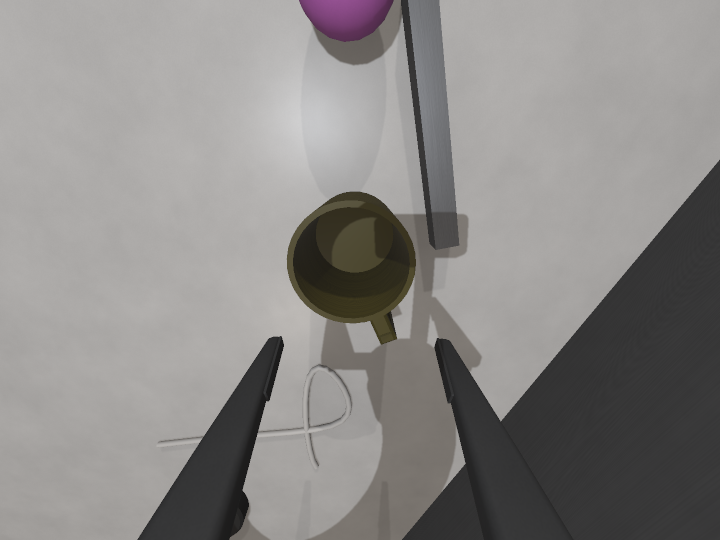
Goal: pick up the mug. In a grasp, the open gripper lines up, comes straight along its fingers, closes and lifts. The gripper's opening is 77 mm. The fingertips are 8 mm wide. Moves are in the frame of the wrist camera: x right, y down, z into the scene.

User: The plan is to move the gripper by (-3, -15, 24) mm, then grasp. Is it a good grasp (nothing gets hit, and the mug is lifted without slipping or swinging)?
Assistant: No.

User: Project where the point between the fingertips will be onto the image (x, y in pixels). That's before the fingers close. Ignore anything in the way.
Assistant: (353, 305)
